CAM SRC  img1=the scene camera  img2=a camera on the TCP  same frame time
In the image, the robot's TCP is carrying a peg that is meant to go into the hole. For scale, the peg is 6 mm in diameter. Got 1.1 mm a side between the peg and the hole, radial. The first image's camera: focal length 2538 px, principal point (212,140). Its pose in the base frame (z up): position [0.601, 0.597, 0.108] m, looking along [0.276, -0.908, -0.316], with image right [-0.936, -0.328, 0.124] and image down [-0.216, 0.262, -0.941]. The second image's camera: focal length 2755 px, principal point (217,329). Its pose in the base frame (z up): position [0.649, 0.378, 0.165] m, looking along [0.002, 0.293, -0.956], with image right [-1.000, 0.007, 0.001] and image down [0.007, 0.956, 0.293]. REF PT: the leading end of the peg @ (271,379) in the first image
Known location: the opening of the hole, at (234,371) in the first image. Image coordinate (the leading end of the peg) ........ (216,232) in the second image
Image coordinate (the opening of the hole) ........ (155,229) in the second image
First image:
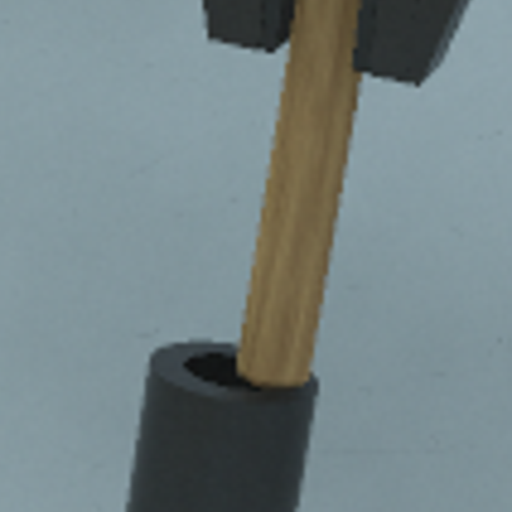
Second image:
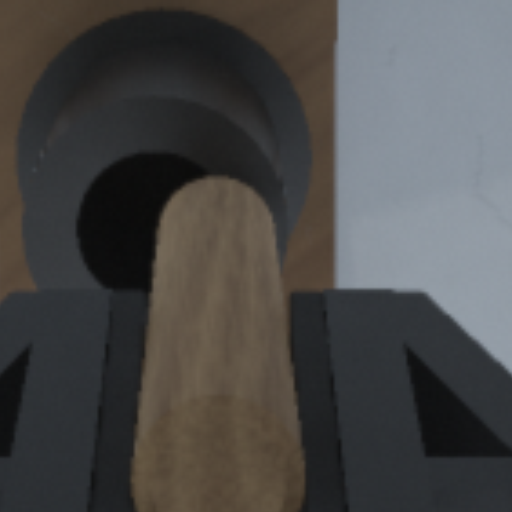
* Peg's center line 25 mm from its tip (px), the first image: (322,79)
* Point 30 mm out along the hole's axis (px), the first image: (292,11)
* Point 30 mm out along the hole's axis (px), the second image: (139,359)
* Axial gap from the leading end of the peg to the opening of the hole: 0 mm
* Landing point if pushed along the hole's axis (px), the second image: (216,231)
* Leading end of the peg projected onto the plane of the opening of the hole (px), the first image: (270,381)

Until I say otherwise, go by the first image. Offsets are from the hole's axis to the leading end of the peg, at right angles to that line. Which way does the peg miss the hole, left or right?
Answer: right

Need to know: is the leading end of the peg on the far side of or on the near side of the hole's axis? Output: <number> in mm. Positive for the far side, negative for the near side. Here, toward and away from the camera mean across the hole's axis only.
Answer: -1

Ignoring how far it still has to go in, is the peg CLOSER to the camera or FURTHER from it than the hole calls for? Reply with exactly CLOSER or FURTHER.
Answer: CLOSER

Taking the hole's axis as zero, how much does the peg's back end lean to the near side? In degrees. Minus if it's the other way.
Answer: 0

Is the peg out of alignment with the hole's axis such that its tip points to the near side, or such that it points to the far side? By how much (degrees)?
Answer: 0 degrees

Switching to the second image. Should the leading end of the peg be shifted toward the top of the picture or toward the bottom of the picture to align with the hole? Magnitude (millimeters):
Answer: 0 mm
